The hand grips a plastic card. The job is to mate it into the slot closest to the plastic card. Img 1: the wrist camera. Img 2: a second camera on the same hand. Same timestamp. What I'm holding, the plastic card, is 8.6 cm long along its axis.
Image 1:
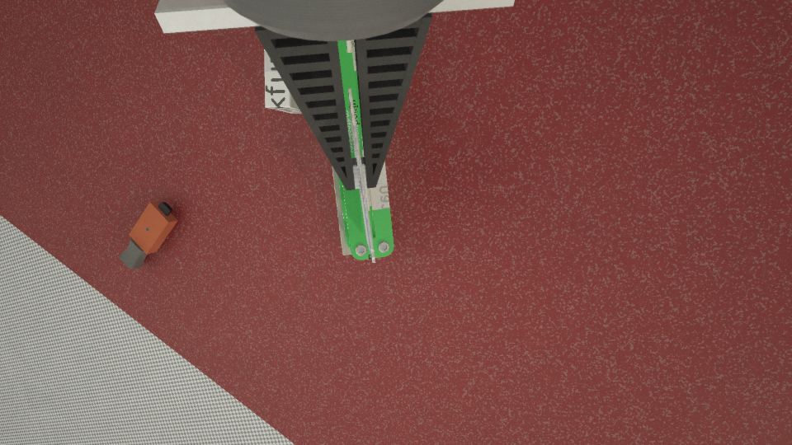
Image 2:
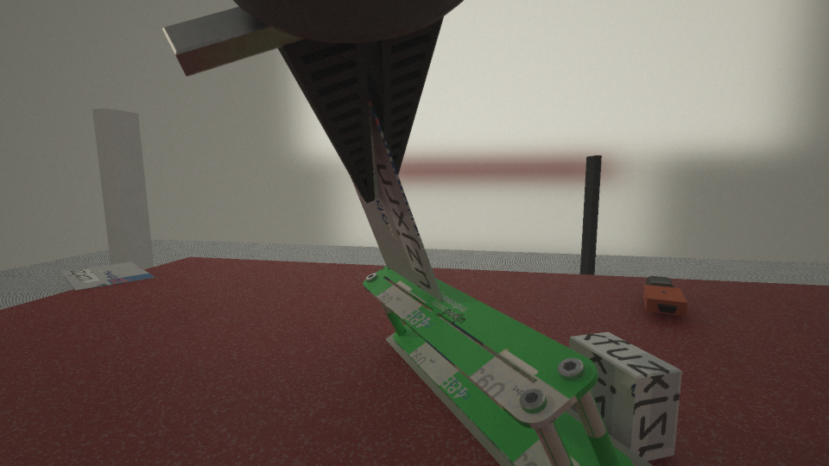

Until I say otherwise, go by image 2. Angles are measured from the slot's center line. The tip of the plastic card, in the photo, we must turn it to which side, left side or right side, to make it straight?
right
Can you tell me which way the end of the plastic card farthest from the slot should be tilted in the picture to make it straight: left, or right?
Left
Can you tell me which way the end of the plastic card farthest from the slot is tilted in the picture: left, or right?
Right
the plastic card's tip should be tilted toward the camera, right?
yes
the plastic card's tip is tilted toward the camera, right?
no
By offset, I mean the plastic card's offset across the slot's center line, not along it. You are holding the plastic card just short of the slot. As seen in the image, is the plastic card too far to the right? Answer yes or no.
Yes
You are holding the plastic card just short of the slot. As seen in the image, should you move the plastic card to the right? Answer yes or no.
No
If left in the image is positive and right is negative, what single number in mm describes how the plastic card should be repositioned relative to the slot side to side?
+4.4 mm
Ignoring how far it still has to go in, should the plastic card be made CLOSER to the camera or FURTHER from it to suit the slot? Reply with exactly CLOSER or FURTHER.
CLOSER
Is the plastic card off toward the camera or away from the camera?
away from the camera
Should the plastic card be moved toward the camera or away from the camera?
toward the camera
